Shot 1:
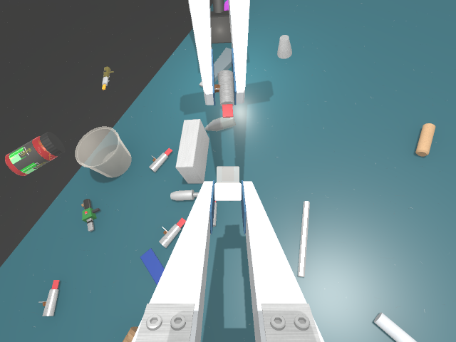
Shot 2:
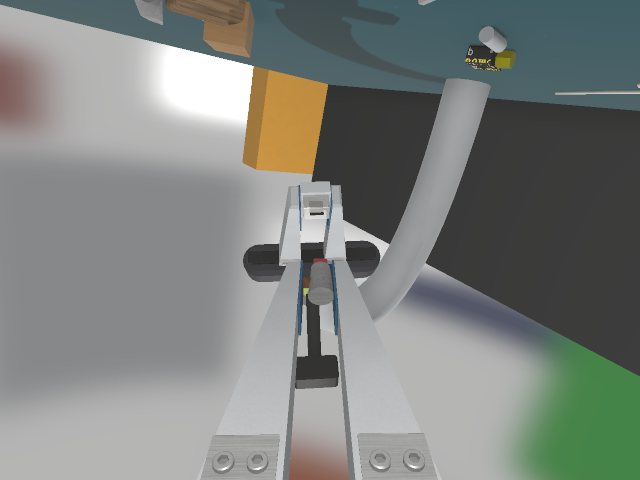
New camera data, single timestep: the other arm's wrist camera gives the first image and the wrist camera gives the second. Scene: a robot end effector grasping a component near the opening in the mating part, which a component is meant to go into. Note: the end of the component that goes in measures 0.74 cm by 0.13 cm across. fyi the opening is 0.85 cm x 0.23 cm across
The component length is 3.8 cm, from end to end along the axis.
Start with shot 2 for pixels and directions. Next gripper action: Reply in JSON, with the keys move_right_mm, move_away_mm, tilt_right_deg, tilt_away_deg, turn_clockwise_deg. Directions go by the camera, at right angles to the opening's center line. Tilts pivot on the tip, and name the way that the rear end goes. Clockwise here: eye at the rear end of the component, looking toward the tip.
{"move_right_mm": 0.1, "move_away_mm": -1.7, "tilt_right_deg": 1, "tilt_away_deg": 23, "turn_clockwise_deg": 0}
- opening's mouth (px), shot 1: (228, 166)
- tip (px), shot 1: (228, 117)
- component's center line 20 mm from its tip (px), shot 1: (226, 93)
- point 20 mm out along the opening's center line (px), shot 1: (228, 138)
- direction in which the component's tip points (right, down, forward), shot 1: [0.05, 0.92, -0.38]
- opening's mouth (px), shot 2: (316, 213)
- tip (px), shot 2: (320, 259)
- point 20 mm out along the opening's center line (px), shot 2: (318, 237)
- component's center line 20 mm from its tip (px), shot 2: (320, 277)
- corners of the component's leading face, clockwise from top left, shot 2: (313, 258), (327, 258), (327, 260), (313, 260)
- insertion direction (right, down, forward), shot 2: [-0.06, -0.72, 0.69]
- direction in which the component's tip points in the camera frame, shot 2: [-0.01, -0.39, 0.92]
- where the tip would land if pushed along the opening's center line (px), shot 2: (316, 215)
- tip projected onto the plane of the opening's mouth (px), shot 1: (228, 166)
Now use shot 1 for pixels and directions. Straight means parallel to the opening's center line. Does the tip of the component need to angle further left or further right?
Further left
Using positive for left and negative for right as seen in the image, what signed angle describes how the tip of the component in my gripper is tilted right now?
-3°
